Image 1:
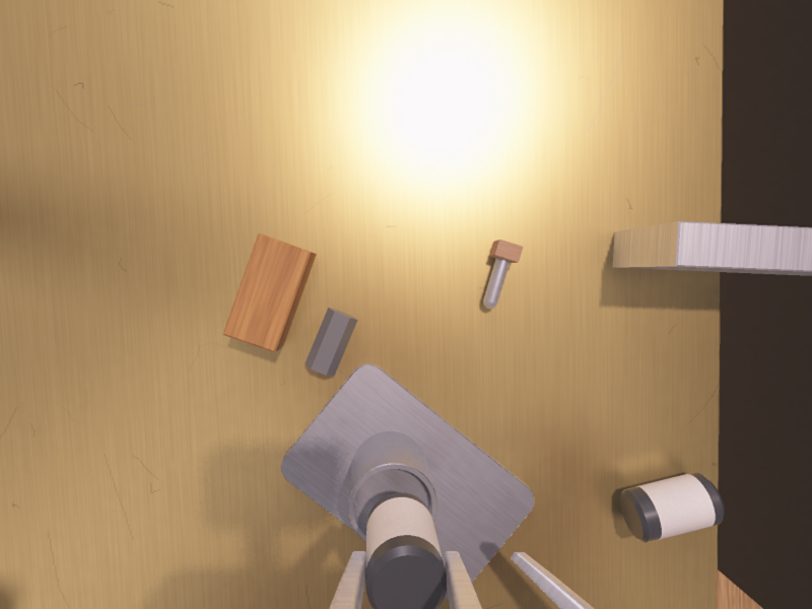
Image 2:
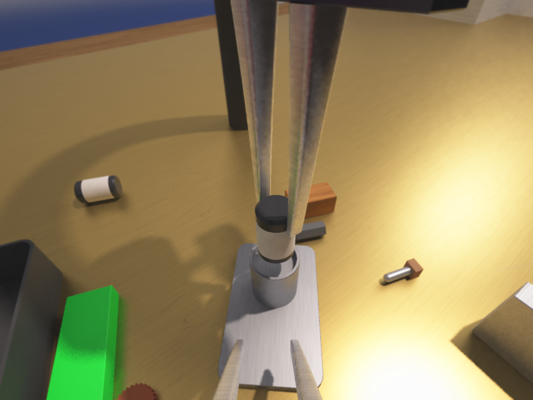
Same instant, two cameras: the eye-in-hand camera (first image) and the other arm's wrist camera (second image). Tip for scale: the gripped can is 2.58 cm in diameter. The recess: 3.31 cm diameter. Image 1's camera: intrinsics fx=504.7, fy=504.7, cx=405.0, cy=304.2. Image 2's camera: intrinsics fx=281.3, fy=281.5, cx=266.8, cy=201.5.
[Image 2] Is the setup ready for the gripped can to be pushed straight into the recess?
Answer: Yes. It's lined up and straight, so push it straight in.
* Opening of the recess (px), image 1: [393, 507]
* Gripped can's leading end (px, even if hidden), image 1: [399, 522]
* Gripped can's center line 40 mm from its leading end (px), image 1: [406, 584]
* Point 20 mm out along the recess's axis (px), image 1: [395, 531]
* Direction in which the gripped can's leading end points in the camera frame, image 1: [-0.07, -0.06, 1.00]
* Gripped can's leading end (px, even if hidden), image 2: [275, 249]
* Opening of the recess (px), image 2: [274, 257]
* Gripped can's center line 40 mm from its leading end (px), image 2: [276, 209]
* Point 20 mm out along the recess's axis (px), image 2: [274, 240]
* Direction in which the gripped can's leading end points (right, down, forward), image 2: [0.02, 0.72, 0.70]
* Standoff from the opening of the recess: 12 mm
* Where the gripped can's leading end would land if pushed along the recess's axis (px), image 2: [275, 259]
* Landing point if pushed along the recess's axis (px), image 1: [397, 507]
